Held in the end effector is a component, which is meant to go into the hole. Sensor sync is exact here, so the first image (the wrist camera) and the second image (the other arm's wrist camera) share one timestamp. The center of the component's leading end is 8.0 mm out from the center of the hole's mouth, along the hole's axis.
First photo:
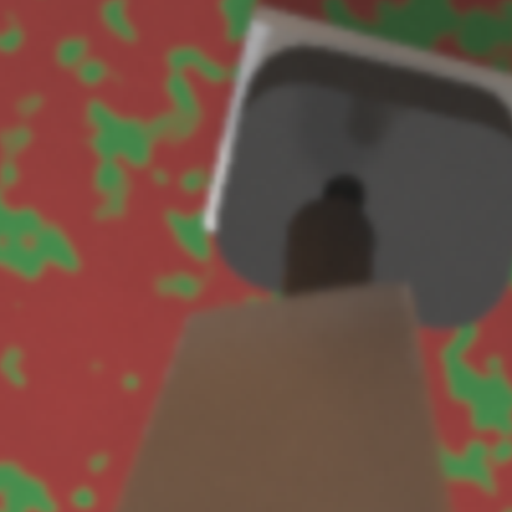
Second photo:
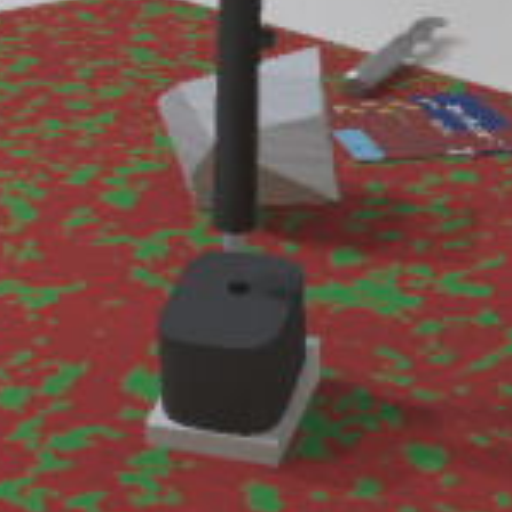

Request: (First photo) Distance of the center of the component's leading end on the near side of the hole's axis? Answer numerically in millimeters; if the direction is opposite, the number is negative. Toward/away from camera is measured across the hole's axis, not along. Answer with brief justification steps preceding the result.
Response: The first photo: leading end at [331, 227], hole at [344, 195]
The second photo: leading end at [233, 246], hole at [239, 287]
Let g be the gap along the axis, d the offset away from the first photo's camera, and s the offset to the right in the first photo
s ≈ -1.2 mm
In the first photo it looks 3.1 mm out along the axis: 0.29 g + 0.96 d + 0.01 s = 3.1
In the second photo it looks 7.4 mm out along the axis: 0.85 g + 0.05 d - 0.53 s = 7.4
Solving: g = 7.9 mm, d = 0.9 mm
Answer: -0.9
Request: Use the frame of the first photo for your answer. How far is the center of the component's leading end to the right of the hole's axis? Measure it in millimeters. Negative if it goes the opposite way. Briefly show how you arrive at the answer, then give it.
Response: Leading end at [331, 227], hole at [344, 195]
Gap along the axis ≈ 8.0 mm
Pushed straight in, it lands at [332, 203]
Its miss has a component of 11.9 px left
Scale that way ≈ 9.84 px/mm
Offset = 11.9 / 9.84 = 1.2 mm
Answer: -1.2
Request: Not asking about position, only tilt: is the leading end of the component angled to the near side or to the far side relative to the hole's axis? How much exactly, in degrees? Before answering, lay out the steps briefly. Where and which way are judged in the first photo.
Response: If it were straight, the component would be seen about 18° from end-on
It's seen about 14° from end-on
Its back end leans 18 - 14 = 4° to the near side, so its leading end points to the far side
Answer: far side, 4°
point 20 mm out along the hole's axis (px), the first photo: [343, 259]
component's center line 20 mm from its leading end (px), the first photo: [328, 282]
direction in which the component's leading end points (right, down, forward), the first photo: [0.00, -0.26, 0.97]
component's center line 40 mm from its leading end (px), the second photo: [238, 46]
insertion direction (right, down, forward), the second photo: [0.07, 0.95, 0.30]
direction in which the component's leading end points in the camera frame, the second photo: [0.00, 0.95, 0.30]
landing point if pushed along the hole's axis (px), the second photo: [235, 284]
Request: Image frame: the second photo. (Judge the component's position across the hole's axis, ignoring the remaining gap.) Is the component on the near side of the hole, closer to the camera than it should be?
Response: No
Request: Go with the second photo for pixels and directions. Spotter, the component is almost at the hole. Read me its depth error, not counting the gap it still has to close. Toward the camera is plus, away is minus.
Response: -1.3 mm
